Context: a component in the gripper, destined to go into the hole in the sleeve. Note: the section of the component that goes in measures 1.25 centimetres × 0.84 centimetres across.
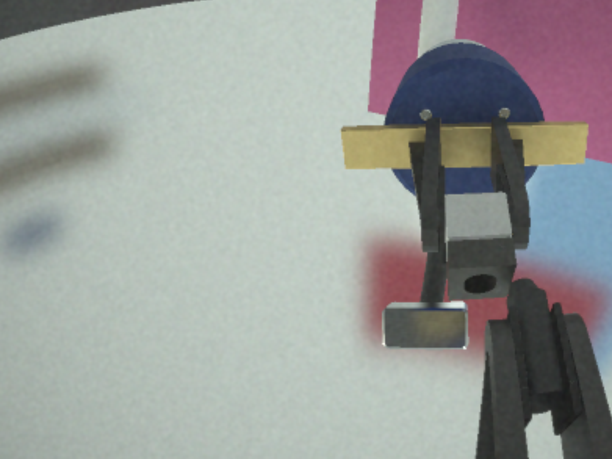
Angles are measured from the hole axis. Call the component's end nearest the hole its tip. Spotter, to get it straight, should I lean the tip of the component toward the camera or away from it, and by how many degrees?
Toward the camera, 9°
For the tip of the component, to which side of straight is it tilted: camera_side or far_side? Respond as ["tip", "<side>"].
["tip", "far_side"]
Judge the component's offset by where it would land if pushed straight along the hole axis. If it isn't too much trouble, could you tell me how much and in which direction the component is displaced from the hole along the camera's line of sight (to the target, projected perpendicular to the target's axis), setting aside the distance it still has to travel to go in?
4 mm away from the camera
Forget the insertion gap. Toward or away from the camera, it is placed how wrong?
Too far away from the camera
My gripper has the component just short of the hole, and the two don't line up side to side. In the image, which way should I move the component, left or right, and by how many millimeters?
Left, 11 mm
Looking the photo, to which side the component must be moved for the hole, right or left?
Left
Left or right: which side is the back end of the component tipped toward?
Right
